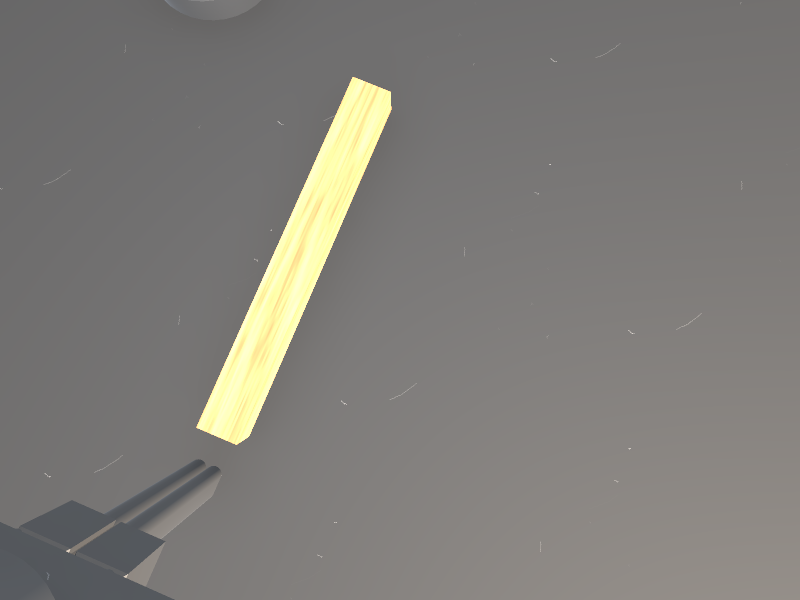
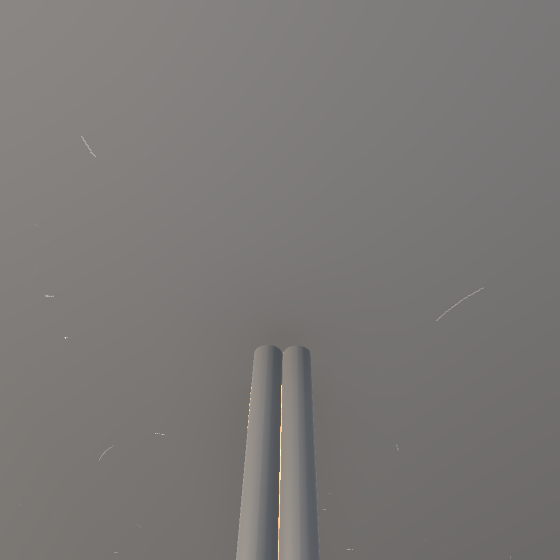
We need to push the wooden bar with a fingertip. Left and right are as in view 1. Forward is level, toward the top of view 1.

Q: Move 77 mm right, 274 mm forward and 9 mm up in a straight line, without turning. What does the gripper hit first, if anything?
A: The wooden bar
